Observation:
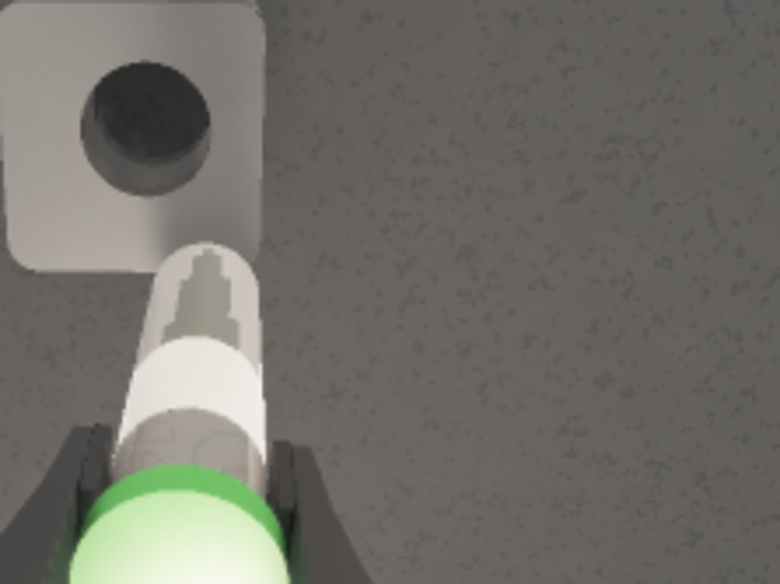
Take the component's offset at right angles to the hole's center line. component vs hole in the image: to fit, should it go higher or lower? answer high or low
high

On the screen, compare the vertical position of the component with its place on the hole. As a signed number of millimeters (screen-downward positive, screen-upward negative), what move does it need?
-26.1 mm

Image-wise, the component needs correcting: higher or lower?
Higher

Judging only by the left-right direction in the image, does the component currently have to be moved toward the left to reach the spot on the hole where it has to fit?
Yes

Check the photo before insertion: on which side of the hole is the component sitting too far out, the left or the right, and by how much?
The right, 10.3 mm

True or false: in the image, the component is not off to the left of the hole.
True
